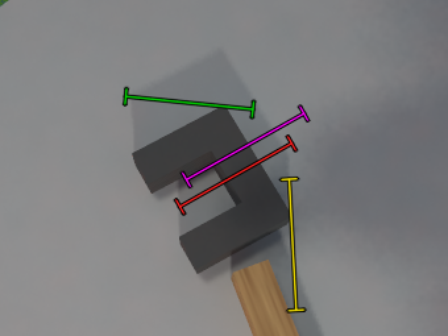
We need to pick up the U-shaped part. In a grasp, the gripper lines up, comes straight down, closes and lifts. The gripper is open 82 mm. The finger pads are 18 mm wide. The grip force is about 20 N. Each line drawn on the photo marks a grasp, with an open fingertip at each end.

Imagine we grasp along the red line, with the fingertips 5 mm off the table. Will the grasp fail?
No
